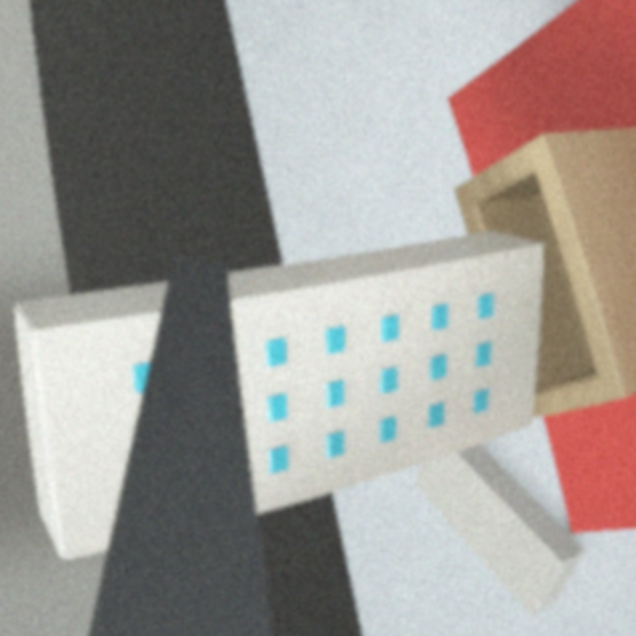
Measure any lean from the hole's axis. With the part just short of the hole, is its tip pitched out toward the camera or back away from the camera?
Out toward the camera
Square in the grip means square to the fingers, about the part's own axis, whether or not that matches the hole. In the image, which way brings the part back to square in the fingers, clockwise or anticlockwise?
clockwise
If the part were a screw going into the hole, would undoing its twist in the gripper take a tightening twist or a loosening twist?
It would take a tightening twist of 26 degrees.
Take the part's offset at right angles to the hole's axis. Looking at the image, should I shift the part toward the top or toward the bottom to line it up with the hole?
Shift it toward the top of the image.
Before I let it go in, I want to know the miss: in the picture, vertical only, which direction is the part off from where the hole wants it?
Down
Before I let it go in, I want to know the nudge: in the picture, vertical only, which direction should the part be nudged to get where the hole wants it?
Up
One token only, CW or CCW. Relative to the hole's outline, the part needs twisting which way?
CCW
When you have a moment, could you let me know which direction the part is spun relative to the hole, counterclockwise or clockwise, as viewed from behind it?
Clockwise
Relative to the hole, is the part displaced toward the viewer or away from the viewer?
Away from the viewer
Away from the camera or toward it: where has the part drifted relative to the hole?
Away from it
